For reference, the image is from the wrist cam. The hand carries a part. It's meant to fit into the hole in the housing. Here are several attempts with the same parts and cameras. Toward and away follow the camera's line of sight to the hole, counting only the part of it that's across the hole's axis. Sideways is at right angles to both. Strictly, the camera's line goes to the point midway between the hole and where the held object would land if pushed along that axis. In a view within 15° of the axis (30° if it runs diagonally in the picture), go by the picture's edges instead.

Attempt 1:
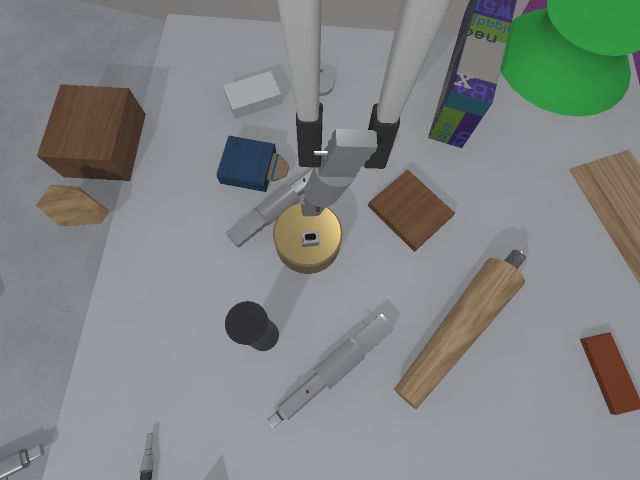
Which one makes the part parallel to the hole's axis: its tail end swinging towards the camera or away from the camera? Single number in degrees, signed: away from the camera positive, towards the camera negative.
9.1

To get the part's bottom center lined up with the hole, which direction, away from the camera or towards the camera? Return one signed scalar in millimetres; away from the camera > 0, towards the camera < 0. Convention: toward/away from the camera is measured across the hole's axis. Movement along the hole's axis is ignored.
1.0

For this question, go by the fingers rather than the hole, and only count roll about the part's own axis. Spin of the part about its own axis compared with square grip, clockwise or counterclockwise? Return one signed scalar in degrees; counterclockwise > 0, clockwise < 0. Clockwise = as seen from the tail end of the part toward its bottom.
3.5

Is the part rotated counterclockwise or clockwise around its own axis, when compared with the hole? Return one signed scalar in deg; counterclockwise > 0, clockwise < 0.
-3.6
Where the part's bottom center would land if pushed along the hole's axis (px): (308, 238)

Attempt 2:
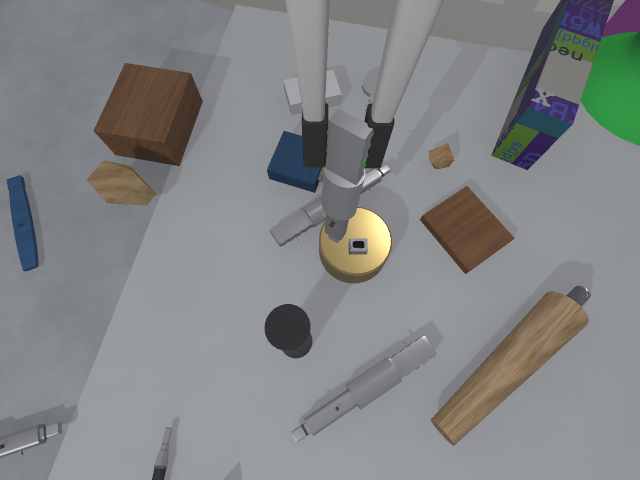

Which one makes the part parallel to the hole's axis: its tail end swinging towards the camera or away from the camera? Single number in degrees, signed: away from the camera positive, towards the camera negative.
-0.9

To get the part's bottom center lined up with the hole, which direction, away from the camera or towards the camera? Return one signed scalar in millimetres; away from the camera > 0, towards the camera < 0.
9.5

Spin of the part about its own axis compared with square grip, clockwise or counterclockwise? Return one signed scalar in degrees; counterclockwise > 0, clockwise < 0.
-31.6

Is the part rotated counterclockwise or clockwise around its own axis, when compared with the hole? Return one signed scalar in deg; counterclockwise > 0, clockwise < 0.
-31.6
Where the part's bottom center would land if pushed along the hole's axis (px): (332, 254)

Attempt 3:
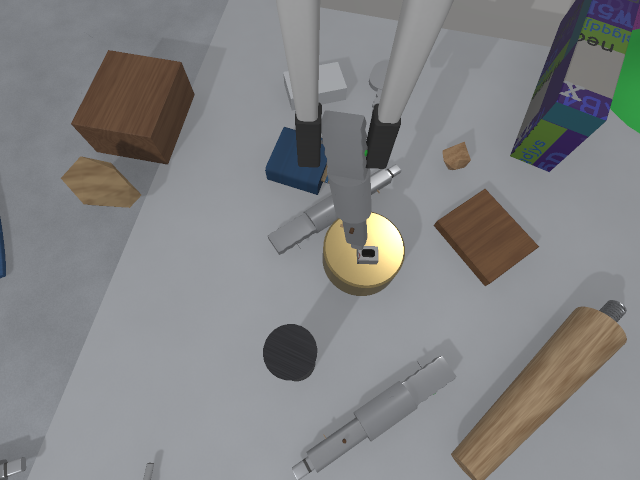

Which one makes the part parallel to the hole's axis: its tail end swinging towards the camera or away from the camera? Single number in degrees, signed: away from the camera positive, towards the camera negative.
-0.4

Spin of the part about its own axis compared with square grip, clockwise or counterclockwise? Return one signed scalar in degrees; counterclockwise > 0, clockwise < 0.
-16.3

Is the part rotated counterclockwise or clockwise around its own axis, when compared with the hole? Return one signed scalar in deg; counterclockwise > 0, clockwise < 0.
-16.0
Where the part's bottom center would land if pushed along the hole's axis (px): (356, 250)

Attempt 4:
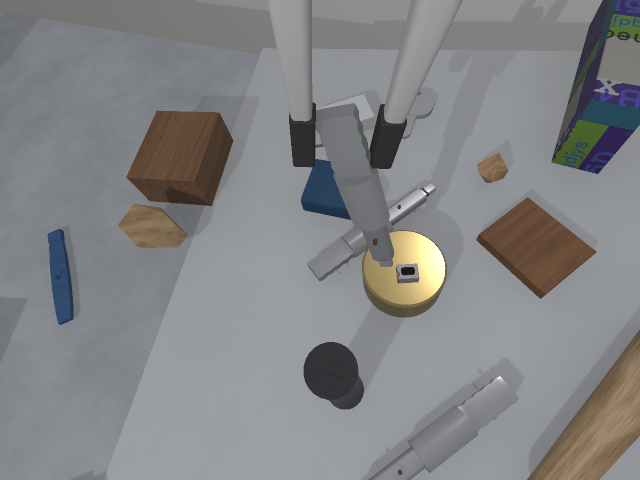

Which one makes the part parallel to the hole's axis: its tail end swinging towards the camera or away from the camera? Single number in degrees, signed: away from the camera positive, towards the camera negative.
-5.1

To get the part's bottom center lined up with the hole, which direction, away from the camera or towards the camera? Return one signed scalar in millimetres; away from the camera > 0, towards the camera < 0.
2.7

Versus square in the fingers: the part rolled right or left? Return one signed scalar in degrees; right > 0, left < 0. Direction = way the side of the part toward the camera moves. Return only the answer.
-6.7

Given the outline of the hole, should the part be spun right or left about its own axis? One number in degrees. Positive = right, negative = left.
6.1
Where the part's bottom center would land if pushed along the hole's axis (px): (386, 273)
